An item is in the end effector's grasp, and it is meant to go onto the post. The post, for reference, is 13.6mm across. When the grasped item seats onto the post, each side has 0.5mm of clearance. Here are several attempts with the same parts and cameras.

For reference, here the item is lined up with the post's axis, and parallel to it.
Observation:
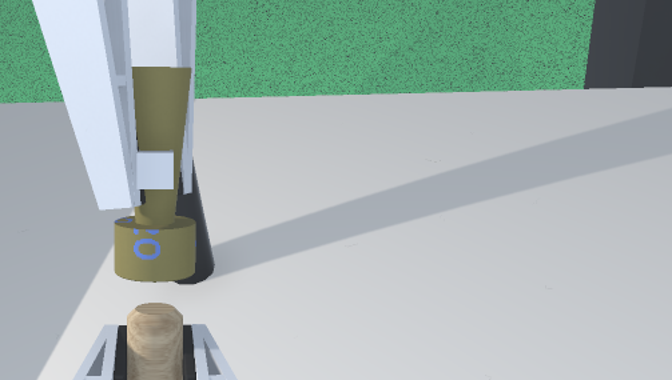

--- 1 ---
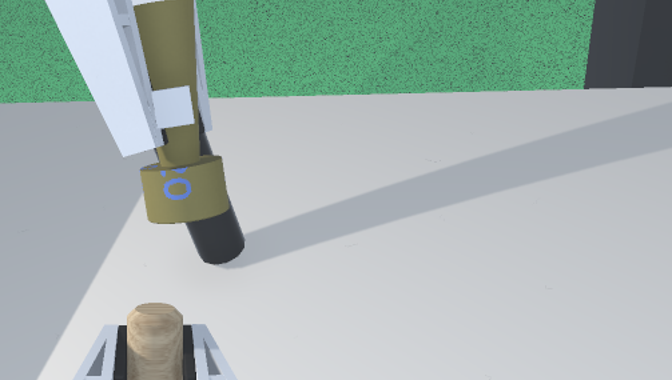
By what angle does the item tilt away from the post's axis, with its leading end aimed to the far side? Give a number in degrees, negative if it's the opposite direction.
0.7

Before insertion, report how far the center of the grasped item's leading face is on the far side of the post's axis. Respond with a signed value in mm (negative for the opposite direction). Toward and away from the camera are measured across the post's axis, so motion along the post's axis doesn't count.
-2

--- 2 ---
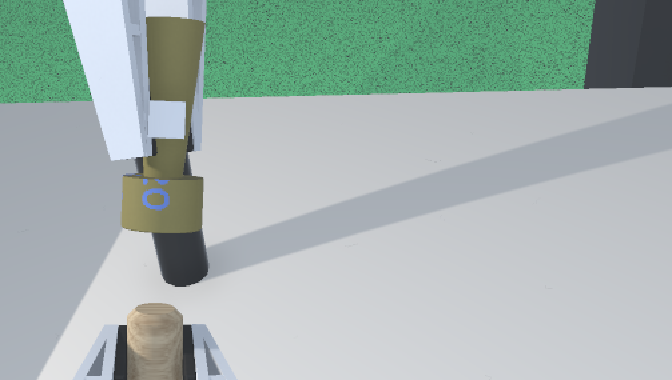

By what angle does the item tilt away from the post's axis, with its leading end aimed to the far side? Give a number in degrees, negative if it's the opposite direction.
-3.0

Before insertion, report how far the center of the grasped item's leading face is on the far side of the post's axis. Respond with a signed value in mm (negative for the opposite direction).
0

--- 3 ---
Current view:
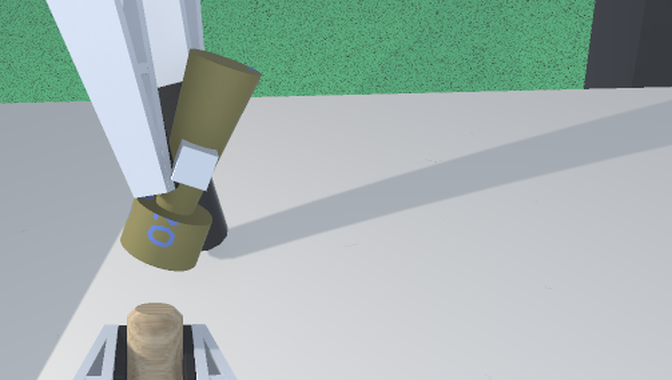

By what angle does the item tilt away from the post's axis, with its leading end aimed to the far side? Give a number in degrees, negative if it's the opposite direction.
10.6

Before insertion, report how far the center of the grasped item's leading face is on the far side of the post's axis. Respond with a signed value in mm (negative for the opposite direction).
2

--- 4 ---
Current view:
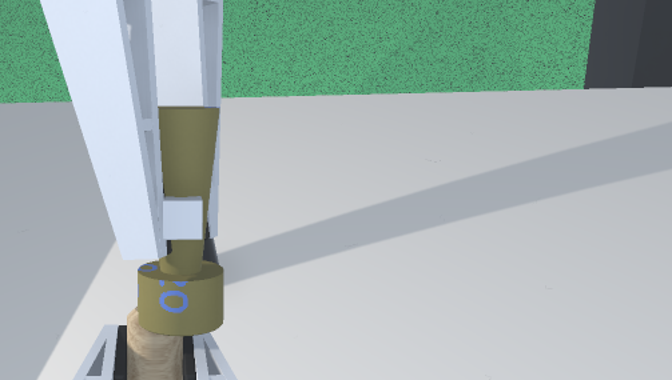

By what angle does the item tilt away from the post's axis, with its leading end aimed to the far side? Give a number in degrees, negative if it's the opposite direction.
0.6

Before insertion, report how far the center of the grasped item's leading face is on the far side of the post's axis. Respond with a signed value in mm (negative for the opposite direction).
-11

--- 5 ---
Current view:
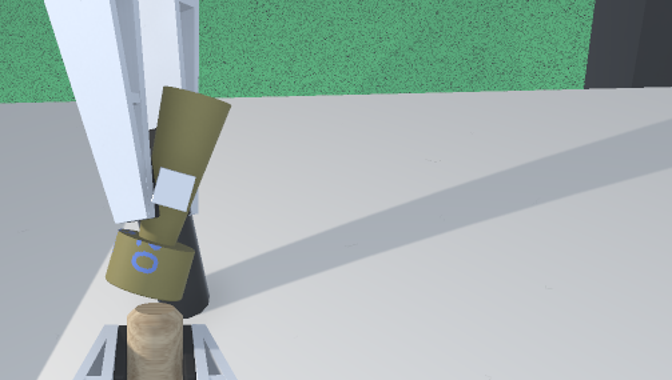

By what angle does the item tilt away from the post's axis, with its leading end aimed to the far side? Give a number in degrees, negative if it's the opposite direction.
-4.9

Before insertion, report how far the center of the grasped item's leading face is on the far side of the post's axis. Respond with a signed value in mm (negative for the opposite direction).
2

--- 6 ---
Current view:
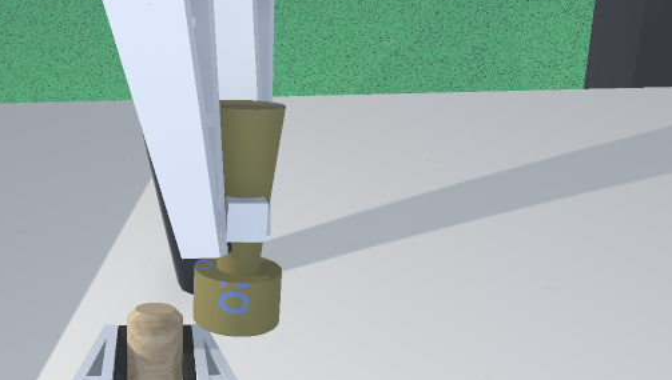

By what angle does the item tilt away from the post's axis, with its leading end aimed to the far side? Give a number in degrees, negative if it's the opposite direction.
5.2

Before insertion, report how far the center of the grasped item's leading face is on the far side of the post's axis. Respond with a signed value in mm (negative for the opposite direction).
-11

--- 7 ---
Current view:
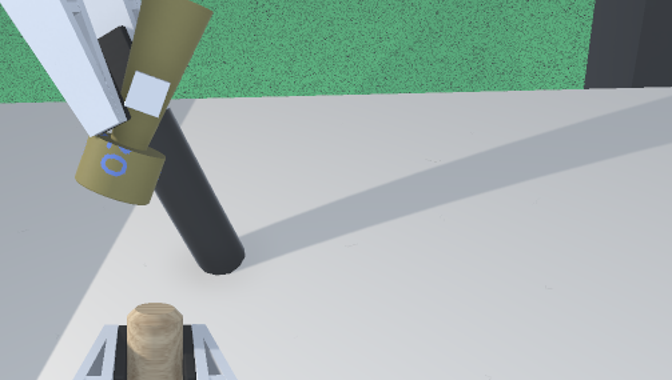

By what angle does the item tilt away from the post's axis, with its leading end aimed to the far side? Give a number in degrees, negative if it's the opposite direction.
3.2

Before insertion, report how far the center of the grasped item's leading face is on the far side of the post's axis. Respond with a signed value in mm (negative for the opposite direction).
7
